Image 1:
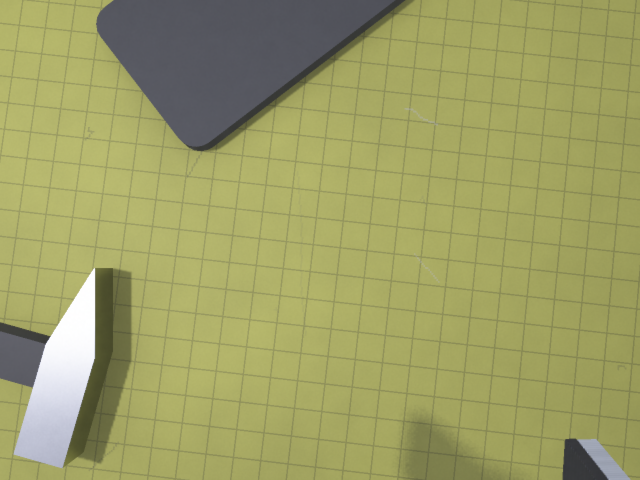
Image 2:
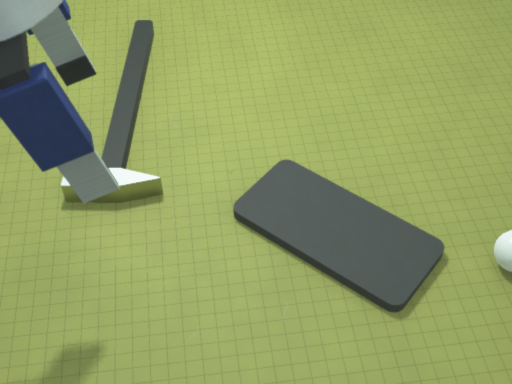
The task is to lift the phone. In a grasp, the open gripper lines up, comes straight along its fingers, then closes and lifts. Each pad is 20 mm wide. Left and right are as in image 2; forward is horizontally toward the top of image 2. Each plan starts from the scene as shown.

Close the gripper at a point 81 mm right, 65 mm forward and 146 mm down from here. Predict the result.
It slips out as the fingers close.

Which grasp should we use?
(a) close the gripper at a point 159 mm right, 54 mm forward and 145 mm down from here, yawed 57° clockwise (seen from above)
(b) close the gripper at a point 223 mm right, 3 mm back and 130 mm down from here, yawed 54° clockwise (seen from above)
(a)

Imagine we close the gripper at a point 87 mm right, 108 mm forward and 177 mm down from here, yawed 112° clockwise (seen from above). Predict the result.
A finger hits the phone on the way in.
